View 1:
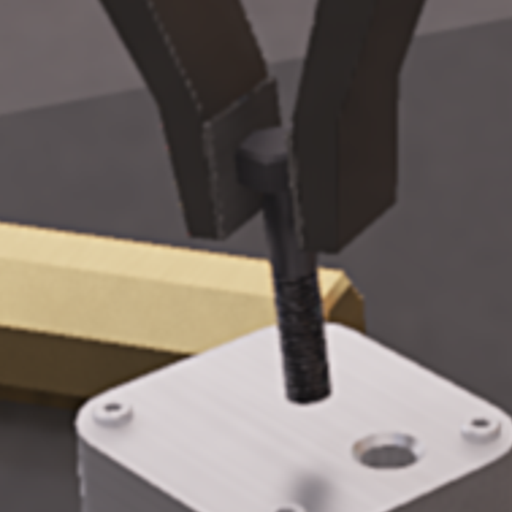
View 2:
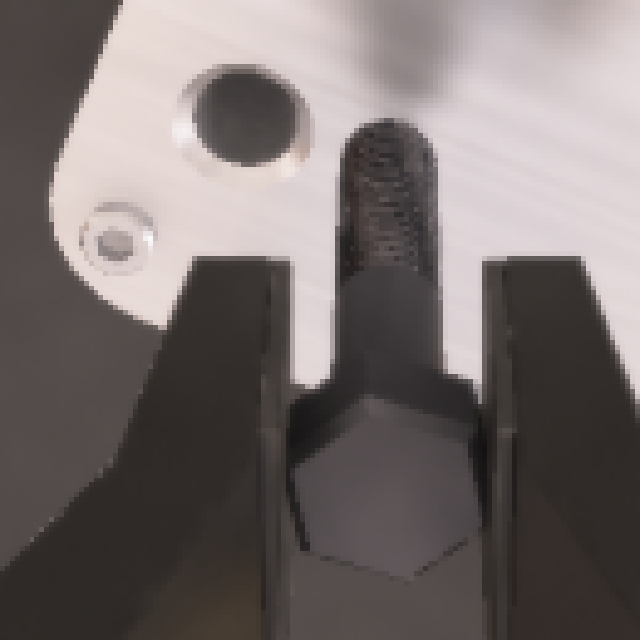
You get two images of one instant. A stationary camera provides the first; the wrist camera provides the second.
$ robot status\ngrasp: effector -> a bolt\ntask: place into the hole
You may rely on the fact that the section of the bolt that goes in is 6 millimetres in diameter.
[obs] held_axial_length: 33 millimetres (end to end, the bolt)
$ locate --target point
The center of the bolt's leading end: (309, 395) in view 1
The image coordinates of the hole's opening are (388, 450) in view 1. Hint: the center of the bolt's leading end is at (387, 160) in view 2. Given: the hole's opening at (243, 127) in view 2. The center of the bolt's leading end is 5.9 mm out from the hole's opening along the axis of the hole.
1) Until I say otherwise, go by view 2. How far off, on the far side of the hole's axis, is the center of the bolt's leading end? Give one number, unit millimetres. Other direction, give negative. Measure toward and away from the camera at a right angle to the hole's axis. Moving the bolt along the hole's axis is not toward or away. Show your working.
View 2: leading end at (387, 160), hole at (243, 127)
View 1: leading end at (309, 395), hole at (388, 450)
Let g be the gap along the axis, d the offset away from view 2's camera, and s the offset to the right in view 2
s ≈ 9.2 mm
In view 2 it looks -0.8 mm out along the axis: 0.48 g + 0.87 d - 0.06 s = -0.8
In view 1 it looks 6.8 mm out along the axis: 0.86 g + 0.38 d + 0.33 s = 6.8
Solving: g = 6.0 mm, d = -3.6 mm
Final answer: -3.6

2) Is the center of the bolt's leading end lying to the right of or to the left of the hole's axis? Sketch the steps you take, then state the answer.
Leading end at (387, 160), hole at (243, 127)
Gap along the axis ≈ 5.9 mm
Pushed straight in, it lands at (396, 115)
Its miss has a component of 145.4 px right
Scale that way ≈ 15.81 px/mm
Offset = 145.4 / 15.81 = 9.2 mm
Final answer: Right

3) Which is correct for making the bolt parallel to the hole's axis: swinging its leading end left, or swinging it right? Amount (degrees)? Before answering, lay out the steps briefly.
Leading end at (387, 160)
30 mm back along its center line: (387, 462)
If it were straight, that would be at (331, 458)
The difference has a component of 55.4 px right
At about 21.0 px/mm, that's 55.4 / 21.0 = 2.6 mm
Its back end leans asin(2.6 / 30) = 5° that way, so its leading end points left
Final answer: 5° right
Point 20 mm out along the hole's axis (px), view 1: (385, 301)
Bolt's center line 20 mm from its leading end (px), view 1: (291, 242)
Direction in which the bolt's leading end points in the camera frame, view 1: [0.07, 0.92, 0.38]
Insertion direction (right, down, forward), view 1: [-0.01, 0.91, 0.41]
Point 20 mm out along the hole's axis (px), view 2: (188, 294)
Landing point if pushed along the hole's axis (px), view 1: (310, 438)
